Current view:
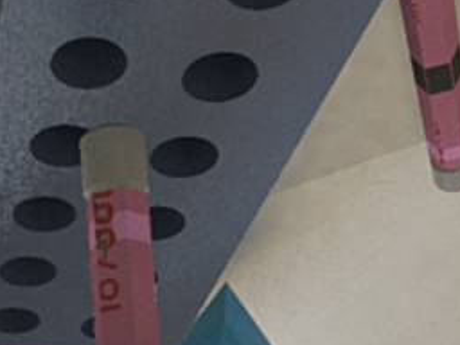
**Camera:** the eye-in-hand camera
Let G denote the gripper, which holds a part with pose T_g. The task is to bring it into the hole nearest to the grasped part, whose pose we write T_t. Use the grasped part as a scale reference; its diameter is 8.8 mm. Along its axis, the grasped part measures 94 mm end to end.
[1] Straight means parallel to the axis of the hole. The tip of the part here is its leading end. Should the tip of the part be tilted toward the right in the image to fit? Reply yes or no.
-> yes

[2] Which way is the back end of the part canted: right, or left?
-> It's canted right.

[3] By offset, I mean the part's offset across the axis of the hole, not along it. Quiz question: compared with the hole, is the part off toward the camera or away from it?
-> Away from it

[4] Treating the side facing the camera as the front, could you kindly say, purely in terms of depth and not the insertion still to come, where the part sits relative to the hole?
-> Behind it

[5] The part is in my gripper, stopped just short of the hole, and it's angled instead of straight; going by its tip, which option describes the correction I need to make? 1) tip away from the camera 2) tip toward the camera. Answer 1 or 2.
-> 1
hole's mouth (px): (88, 64)
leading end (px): (111, 133)
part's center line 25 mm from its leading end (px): (124, 310)
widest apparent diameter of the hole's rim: 78 px
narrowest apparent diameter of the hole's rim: 52 px
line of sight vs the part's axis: 65.9°
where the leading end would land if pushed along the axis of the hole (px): (109, 70)
